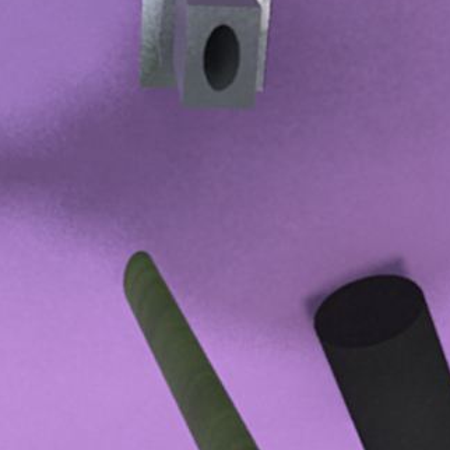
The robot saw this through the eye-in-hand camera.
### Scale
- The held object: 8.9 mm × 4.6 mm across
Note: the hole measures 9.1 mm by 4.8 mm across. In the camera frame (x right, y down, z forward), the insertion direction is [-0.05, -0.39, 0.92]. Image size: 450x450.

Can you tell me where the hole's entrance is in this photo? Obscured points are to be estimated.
(221, 58)

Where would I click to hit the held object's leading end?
(139, 279)

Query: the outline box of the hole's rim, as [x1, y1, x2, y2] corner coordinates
[203, 25, 239, 90]

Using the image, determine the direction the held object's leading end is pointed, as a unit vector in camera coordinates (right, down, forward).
[-0.27, -0.39, 0.88]

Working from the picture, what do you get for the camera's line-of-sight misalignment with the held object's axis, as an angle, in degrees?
32°

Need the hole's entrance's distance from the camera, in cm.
14.0 cm

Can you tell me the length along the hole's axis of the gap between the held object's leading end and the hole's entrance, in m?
0.0109 m

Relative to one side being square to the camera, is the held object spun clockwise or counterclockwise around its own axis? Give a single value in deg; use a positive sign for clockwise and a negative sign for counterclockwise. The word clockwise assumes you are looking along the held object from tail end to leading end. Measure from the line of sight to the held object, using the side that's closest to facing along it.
24

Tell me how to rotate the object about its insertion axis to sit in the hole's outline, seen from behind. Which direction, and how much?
Clockwise, 2 degrees

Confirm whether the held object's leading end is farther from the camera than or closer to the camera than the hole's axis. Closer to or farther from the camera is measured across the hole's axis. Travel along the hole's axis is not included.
farther

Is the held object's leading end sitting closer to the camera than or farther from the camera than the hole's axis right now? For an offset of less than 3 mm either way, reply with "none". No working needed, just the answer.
farther

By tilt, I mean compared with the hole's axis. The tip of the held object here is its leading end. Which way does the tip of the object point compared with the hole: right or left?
Left

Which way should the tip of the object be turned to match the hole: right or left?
Right

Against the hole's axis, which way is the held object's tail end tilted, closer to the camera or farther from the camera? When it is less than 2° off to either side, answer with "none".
farther

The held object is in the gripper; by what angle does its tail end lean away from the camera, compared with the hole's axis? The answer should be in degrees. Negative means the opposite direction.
3
